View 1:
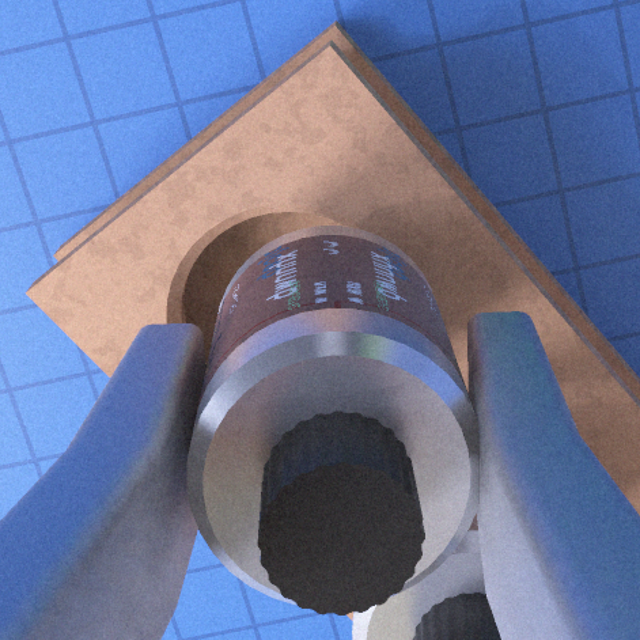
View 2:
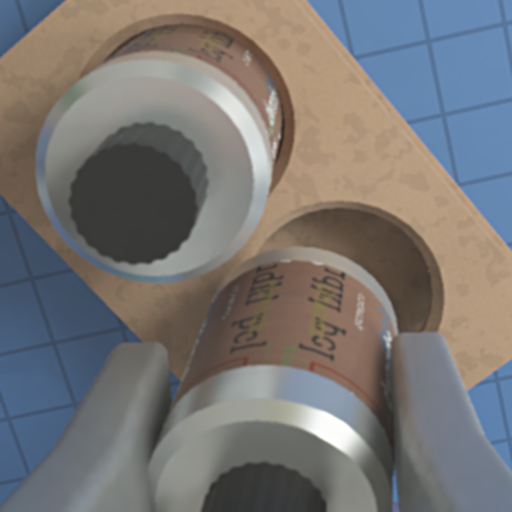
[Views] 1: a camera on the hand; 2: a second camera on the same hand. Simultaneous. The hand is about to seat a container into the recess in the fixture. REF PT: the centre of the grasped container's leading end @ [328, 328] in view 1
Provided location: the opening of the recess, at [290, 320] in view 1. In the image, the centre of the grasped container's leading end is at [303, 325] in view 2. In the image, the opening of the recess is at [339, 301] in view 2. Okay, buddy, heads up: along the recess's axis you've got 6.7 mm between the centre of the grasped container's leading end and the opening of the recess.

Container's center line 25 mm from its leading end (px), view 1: [332, 396]
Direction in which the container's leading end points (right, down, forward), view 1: [-0.09, -0.18, 0.98]
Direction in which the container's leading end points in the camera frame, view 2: [0.07, -0.37, 0.92]
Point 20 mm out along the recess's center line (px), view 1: [277, 383]
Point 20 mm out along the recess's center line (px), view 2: [340, 350]
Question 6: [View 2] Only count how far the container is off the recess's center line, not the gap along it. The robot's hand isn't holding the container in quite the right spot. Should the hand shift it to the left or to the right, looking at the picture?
It should shift it to the right.
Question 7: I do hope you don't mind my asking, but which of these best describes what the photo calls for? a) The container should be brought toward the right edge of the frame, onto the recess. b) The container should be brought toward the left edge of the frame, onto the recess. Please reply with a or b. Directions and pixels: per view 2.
a
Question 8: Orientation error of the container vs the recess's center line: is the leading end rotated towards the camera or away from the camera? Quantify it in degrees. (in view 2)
6 deg towards
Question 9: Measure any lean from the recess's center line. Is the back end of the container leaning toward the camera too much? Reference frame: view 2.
No
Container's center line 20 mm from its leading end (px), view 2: [290, 391]
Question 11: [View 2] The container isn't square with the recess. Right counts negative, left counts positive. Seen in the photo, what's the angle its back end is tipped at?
5°
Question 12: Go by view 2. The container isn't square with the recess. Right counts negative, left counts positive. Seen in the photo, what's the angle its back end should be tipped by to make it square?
-5°
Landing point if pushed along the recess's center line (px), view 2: [304, 310]
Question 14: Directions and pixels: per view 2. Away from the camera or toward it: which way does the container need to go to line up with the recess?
toward
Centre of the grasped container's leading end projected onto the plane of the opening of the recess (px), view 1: [330, 309]
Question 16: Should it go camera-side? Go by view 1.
No.
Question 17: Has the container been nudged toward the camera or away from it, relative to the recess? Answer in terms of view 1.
Toward it
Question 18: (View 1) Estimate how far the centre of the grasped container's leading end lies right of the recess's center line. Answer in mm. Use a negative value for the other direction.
+6.1
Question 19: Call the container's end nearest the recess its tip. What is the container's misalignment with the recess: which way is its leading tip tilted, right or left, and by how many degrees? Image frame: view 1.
Left, 4 degrees
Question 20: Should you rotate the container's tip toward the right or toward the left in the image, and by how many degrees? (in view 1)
Toward the right, 4°
